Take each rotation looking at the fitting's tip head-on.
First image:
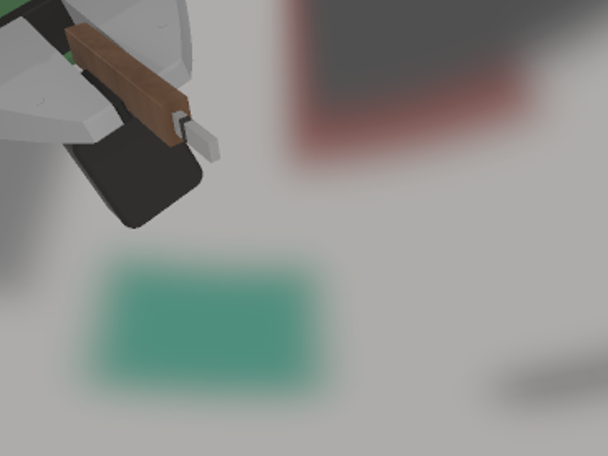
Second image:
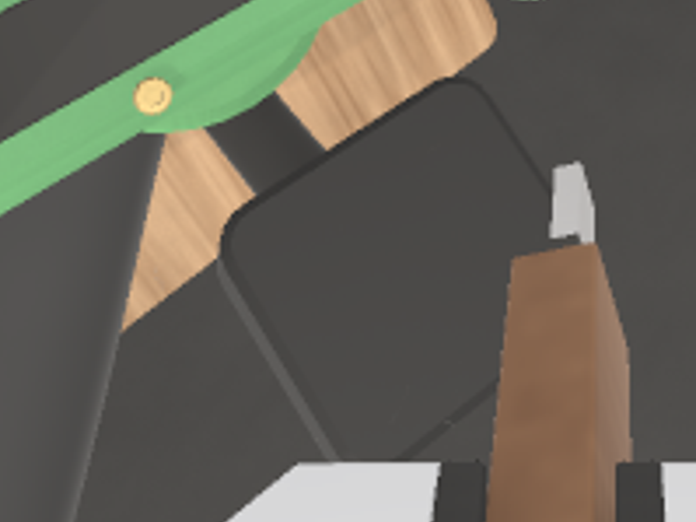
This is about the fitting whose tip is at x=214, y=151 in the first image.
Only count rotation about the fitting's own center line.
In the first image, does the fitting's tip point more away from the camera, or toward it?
toward

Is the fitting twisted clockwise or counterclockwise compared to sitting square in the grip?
clockwise
